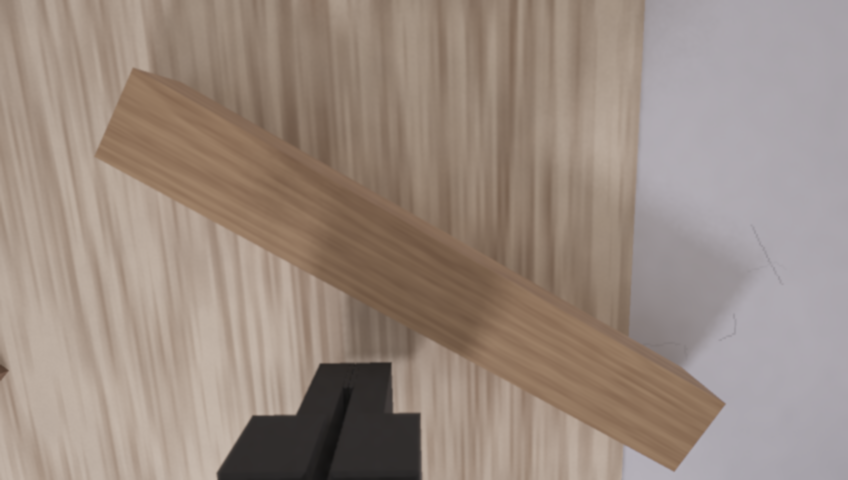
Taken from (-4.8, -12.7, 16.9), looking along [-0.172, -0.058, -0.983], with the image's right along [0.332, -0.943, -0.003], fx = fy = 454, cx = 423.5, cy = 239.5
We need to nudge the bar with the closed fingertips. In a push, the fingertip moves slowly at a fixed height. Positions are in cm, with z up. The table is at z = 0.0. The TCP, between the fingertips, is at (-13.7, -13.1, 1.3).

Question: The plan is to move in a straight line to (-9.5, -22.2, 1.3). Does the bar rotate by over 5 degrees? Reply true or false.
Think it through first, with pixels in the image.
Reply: The push goes from (357, 389) to (628, 366).
In the image, it goes mostly right.
The center of mass is at (425, 275).
The push's line passes below the center of mass.
Pushing right, below the center of mass, turns it counterclockwise.
Answer: true
